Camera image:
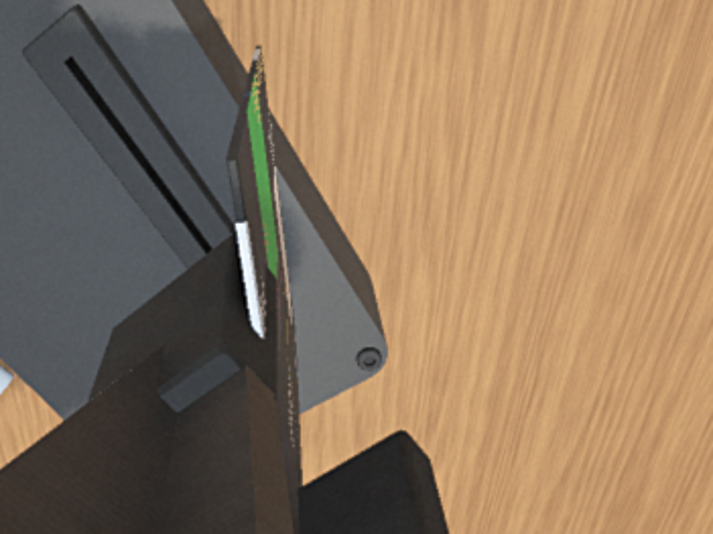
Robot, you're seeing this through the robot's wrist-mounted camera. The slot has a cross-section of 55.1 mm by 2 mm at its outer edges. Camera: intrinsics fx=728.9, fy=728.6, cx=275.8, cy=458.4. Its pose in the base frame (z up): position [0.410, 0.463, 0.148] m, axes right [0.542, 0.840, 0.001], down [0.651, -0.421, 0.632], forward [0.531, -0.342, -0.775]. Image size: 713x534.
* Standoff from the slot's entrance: 10.7 mm

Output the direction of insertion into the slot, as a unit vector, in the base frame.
[0.00, 0.00, -1.00]
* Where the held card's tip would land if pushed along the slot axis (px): (278, 185)

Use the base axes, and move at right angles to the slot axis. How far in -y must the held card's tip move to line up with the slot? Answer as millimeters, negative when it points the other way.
20.0

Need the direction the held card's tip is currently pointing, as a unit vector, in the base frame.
[0.07, -0.04, -1.00]
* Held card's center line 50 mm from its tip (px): (277, 307)
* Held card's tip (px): (278, 204)

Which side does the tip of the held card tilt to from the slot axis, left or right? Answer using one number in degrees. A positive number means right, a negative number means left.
1

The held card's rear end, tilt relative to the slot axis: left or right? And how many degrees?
Left, 1°

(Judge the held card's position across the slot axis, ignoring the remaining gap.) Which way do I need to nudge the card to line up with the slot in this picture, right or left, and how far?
Left, 23.2 mm

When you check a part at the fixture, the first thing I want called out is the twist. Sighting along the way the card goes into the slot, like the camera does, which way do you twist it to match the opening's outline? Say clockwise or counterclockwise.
counterclockwise

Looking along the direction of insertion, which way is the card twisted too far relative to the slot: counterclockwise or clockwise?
clockwise

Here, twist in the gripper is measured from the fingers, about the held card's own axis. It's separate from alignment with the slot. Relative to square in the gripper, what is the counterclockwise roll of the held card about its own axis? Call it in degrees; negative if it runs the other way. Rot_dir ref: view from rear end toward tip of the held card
-31
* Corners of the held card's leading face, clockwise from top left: (257, 54), (262, 53), (295, 326), (291, 327)
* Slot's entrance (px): (161, 186)
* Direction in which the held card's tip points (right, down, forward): [0.00, -0.57, 0.82]
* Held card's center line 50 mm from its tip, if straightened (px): (279, 334)

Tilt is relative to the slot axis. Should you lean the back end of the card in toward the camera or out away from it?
away

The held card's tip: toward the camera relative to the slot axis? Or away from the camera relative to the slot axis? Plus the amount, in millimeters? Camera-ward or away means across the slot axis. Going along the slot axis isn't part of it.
Toward, 5.3 mm

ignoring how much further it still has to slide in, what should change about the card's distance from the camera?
make it farther
